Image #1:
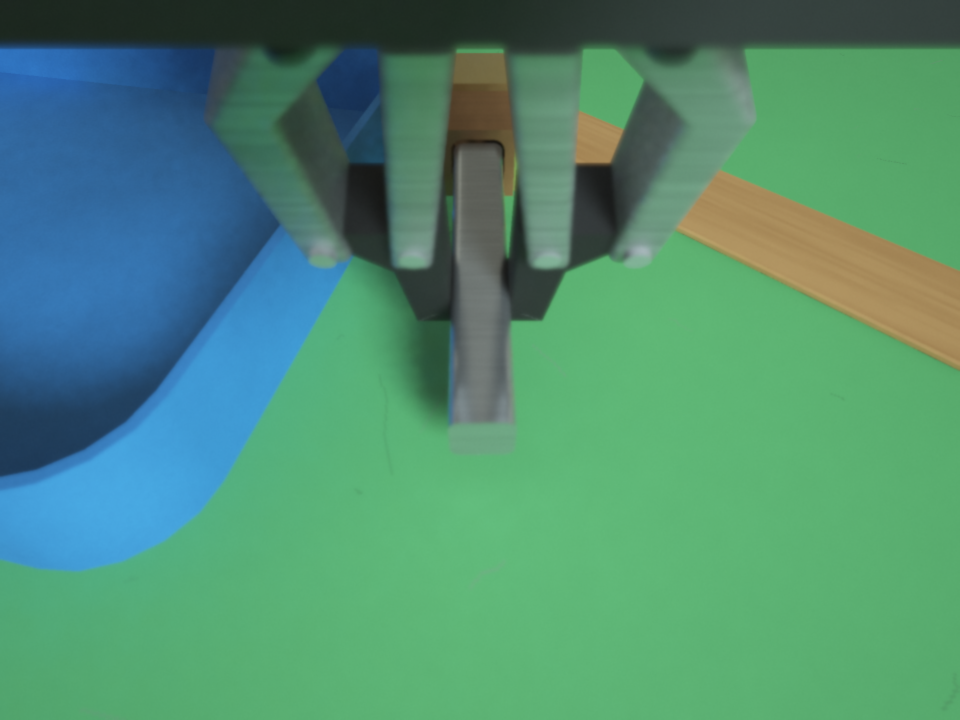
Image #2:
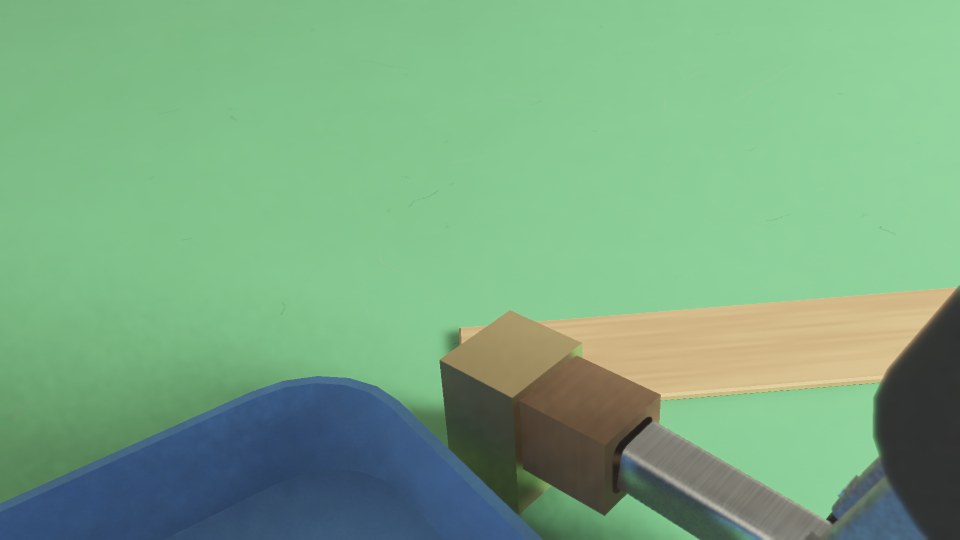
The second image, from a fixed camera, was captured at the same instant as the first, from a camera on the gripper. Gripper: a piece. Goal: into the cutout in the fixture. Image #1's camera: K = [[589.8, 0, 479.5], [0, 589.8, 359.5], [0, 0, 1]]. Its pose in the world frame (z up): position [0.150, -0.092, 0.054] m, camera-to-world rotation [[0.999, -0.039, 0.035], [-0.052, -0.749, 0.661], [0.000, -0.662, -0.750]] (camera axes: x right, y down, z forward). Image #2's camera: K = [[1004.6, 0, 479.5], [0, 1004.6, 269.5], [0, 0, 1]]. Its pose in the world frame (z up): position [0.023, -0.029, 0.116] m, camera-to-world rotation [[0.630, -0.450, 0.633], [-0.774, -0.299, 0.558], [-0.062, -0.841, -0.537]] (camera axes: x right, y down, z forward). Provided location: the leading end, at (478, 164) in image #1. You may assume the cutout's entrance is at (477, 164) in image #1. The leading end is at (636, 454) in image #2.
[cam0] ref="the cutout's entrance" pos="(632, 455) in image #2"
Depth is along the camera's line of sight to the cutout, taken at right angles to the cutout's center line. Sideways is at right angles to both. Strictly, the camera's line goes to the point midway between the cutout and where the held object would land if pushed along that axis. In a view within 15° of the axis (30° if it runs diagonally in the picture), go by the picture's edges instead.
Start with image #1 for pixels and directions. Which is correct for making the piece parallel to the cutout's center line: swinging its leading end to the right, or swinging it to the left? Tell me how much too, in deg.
right, 1°

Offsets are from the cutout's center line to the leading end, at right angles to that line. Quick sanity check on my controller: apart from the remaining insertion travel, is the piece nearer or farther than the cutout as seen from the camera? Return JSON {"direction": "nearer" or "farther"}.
{"direction": "nearer"}

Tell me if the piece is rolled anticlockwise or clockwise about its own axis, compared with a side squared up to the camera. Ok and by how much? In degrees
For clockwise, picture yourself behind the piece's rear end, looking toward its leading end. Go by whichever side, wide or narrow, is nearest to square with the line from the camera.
clockwise, 1°

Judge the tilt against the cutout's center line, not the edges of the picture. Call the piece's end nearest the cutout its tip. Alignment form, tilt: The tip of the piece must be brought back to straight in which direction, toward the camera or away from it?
The tip must be brought back 6° away from the camera.

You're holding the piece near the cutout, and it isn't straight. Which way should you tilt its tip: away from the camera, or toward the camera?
away
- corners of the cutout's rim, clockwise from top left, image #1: (450, 139), (505, 139), (503, 187), (452, 187)
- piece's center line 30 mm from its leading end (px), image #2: (766, 533)
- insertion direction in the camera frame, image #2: [-0.74, -0.32, 0.59]
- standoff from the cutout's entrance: 1 mm
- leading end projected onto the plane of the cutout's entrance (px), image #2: (632, 452)
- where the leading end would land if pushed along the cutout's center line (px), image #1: (478, 162)
